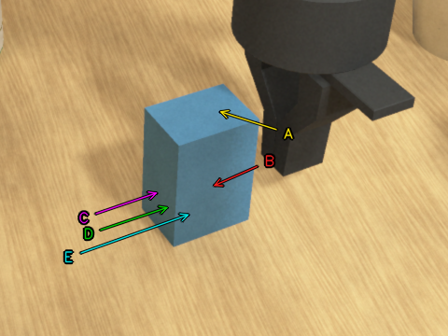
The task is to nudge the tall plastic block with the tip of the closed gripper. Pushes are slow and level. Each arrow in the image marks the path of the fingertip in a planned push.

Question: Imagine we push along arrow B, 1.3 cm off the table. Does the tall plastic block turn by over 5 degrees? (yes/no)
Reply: no
